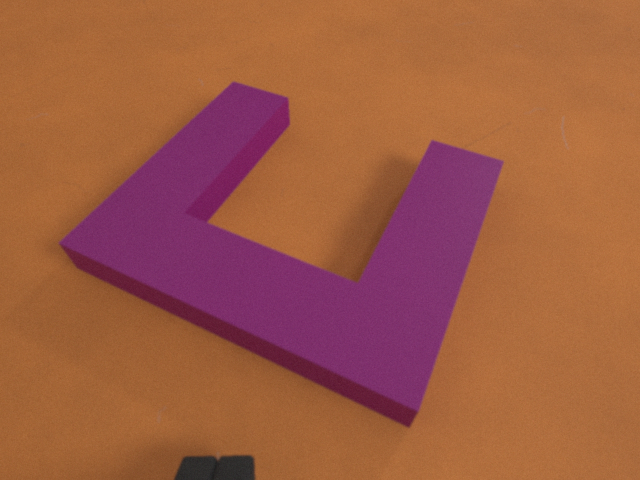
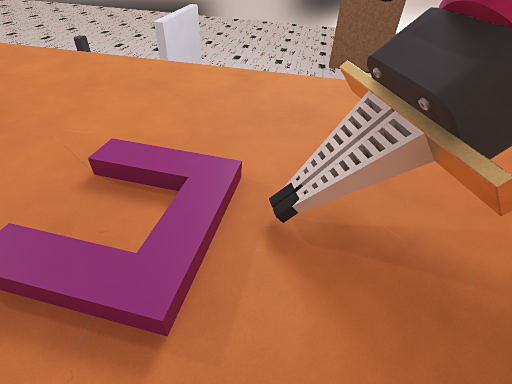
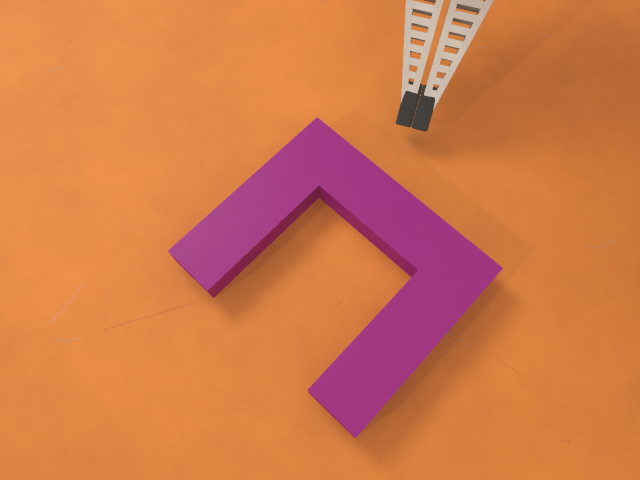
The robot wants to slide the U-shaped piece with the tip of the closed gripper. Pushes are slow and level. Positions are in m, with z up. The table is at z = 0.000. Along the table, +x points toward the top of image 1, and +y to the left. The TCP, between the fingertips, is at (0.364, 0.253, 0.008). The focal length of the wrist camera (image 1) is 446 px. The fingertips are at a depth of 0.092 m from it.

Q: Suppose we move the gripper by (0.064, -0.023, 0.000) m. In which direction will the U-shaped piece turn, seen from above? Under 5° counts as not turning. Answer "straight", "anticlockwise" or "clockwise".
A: anticlockwise

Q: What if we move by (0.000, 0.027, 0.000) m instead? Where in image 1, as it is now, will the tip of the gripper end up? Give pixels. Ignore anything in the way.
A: (88, 470)
